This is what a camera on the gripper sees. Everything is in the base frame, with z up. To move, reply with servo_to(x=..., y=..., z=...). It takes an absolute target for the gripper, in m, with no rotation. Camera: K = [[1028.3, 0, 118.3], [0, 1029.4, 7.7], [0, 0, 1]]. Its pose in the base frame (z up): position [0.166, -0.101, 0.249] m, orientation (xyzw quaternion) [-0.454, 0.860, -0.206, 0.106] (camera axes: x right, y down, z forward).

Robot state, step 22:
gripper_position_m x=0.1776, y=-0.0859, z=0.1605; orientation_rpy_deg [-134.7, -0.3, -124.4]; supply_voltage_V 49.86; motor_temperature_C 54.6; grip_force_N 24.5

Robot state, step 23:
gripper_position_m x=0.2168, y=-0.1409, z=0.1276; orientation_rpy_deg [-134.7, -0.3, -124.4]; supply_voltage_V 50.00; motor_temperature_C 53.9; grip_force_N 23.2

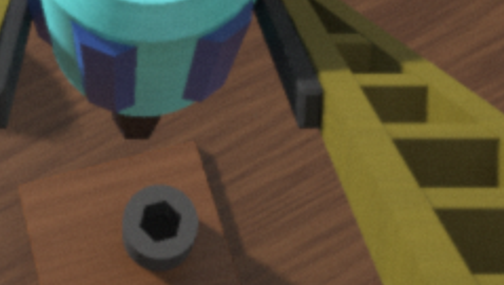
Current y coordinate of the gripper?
-0.1409 m
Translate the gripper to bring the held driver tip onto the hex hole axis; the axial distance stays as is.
servo_to(x=0.2044, y=-0.1399, z=0.1276)
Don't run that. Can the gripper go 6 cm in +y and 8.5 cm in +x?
servo_to(x=0.3018, y=-0.0809, z=0.1276)
